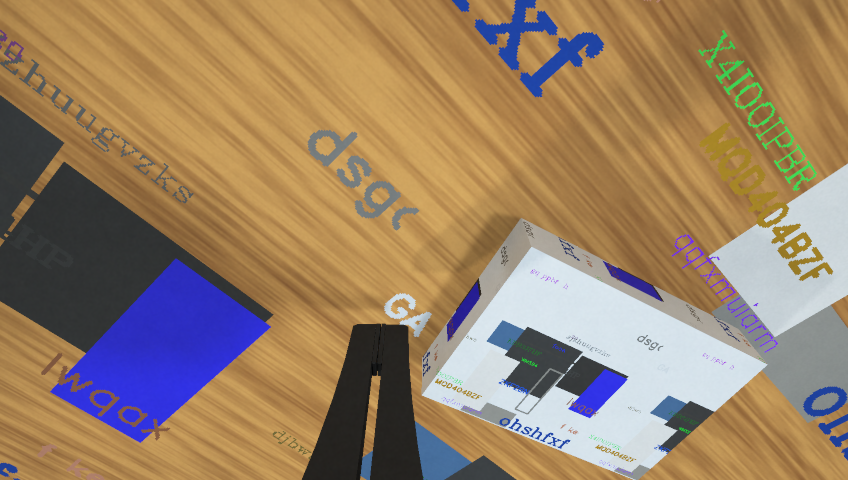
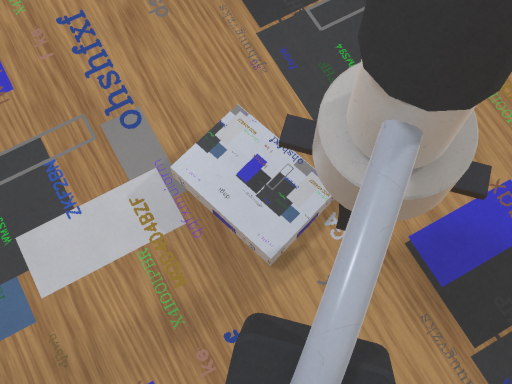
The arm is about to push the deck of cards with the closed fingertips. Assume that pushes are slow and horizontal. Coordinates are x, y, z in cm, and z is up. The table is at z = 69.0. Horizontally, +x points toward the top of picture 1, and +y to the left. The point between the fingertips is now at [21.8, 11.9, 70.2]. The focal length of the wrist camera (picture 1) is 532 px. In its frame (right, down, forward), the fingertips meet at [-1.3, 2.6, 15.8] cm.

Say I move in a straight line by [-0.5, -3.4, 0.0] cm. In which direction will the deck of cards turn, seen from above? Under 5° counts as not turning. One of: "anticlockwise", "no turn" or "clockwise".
no turn

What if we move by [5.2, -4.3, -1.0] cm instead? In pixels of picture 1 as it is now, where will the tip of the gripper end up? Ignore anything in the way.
[537, 148]

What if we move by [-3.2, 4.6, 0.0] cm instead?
[244, 406]
